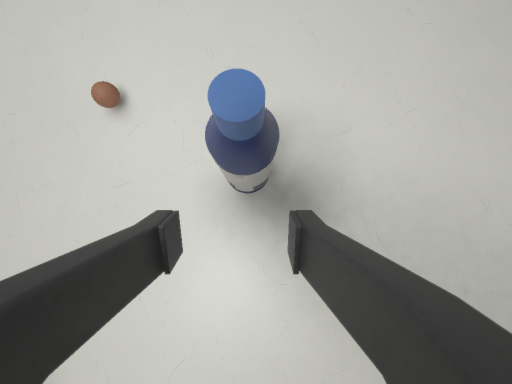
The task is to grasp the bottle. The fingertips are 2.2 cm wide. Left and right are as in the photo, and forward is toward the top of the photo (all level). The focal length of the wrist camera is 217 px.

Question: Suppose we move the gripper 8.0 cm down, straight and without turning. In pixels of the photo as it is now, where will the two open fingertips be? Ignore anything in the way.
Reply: (213, 228) and (274, 228)

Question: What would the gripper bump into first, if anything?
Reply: Nothing

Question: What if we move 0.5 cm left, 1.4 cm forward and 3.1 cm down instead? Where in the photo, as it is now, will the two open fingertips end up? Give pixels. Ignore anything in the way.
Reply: (191, 208) and (272, 208)

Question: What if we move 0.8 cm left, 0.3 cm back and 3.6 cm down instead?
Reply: (186, 234) and (267, 234)

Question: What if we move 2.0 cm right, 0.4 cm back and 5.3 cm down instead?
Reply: (232, 235) and (304, 235)

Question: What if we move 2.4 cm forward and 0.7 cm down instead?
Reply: (187, 185) and (285, 185)

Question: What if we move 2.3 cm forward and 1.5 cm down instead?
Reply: (192, 189) and (283, 189)

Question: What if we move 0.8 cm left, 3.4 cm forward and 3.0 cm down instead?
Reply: (186, 177) and (267, 177)

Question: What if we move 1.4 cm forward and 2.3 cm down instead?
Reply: (195, 206) and (282, 206)

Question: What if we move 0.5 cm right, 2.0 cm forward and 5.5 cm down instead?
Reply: (214, 202) and (283, 202)
